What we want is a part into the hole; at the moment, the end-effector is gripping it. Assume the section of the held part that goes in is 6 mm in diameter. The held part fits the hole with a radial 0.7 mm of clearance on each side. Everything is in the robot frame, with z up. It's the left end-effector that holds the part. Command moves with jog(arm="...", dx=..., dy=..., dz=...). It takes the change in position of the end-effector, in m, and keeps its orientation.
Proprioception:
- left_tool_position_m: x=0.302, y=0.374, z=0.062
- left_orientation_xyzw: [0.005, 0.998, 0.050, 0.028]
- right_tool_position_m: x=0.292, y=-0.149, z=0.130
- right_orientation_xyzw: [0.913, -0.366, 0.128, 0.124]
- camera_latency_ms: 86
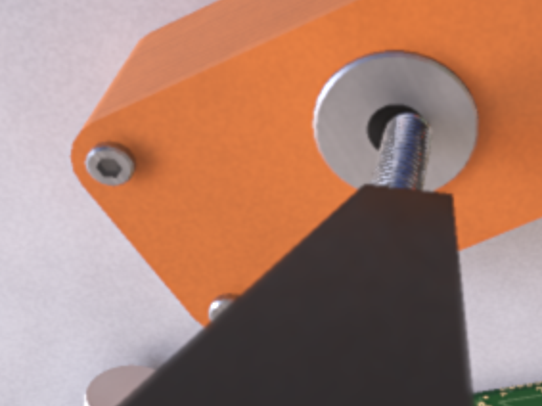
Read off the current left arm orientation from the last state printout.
[0.005, 0.998, 0.050, 0.028]

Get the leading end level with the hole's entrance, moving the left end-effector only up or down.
jog(arm="left", dx=0.000, dy=0.000, dz=0.000)

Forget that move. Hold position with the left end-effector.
jog(arm="left", dx=0.000, dy=0.000, dz=0.000)
